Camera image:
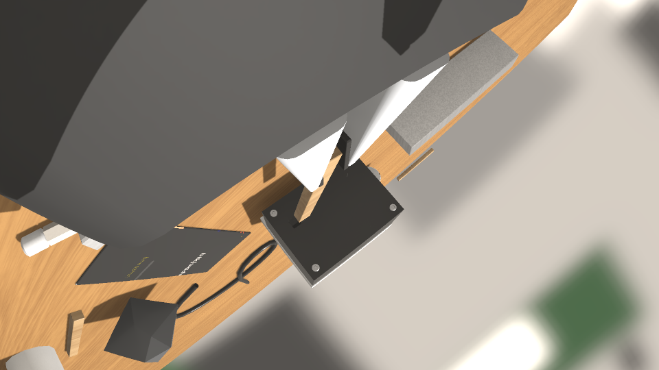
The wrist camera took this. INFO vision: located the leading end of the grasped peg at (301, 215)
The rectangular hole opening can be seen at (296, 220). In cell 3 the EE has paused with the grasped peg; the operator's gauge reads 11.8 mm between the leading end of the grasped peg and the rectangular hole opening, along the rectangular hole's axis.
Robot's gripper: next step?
Tilt the grasped peg's rear end 8° to the left, pivoting on its tip. Shift the grasped peg 0.3 cm to the left. Then push it straight in.
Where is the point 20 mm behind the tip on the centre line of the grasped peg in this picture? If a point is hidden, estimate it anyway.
(307, 203)
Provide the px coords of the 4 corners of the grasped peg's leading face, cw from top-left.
(293, 214), (304, 207), (310, 215), (299, 222)
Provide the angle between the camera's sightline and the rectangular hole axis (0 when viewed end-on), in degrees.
16°
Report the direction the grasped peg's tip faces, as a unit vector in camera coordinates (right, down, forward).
[-0.21, 0.39, 0.90]
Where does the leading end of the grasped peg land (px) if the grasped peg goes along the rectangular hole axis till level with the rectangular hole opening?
(301, 220)
